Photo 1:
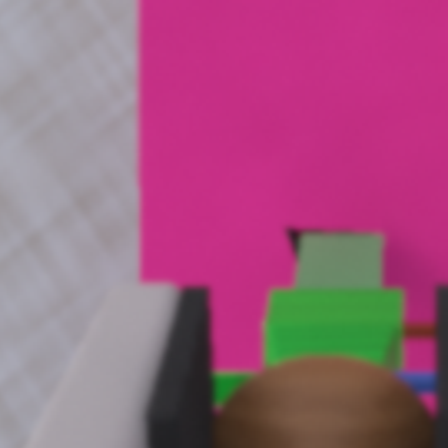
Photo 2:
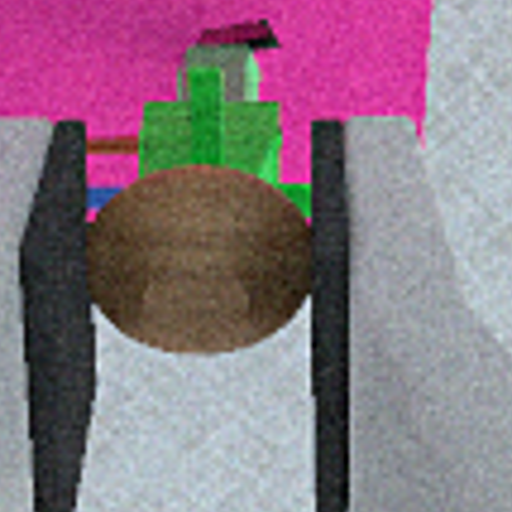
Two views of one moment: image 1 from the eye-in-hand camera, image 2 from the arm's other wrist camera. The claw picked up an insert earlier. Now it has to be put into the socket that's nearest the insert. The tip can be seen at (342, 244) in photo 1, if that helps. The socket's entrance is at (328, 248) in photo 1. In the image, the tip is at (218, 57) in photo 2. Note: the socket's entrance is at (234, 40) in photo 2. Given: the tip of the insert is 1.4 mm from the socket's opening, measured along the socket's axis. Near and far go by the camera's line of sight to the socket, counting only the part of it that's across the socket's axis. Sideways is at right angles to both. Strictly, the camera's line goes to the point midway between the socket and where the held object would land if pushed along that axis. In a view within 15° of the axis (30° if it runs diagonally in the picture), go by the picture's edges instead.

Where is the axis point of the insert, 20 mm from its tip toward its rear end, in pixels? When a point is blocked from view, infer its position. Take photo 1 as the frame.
(335, 326)

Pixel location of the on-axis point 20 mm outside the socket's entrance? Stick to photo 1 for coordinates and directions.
(245, 275)

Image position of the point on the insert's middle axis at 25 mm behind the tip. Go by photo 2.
(209, 162)

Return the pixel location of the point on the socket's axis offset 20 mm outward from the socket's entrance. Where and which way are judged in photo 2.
(303, 158)

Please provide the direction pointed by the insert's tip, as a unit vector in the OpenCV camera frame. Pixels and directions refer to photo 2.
[-0.04, -0.37, 0.93]

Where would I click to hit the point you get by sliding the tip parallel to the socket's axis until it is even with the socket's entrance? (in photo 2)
(214, 49)

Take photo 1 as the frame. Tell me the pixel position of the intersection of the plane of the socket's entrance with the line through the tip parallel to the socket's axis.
(347, 243)

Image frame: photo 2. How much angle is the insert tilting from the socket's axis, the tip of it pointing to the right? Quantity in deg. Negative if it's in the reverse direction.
12

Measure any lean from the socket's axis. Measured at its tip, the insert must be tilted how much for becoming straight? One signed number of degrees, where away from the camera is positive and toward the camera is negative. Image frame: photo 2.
-21°

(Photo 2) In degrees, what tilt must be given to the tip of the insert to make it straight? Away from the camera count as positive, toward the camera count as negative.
-21°

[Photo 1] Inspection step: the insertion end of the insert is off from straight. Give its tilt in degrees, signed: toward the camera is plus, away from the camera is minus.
-14°

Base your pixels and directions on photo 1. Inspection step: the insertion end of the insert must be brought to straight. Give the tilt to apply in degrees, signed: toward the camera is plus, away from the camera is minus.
14°
